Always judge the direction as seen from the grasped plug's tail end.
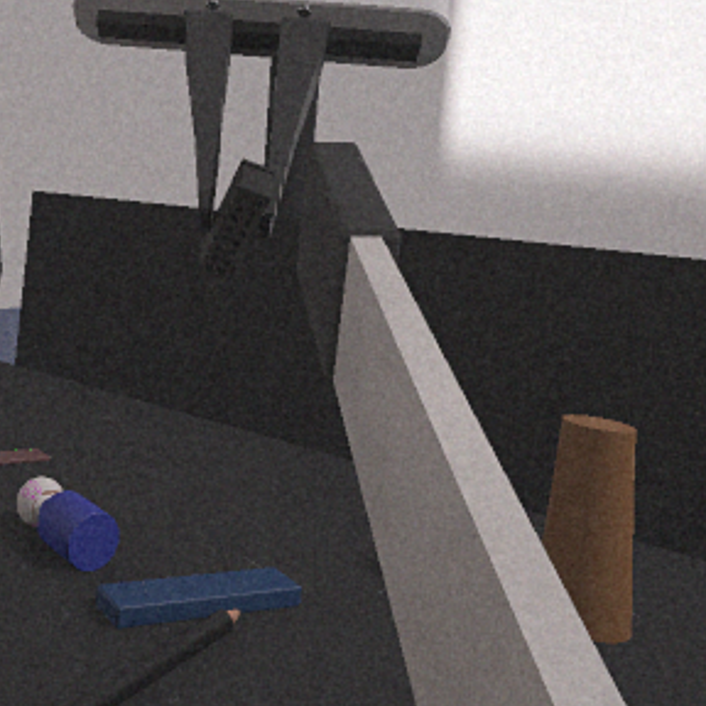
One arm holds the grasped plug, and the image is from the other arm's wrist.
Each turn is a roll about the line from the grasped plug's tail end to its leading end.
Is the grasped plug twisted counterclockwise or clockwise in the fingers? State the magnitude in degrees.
Counterclockwise, 18°
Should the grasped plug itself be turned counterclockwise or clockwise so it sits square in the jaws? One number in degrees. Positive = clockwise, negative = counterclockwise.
+18
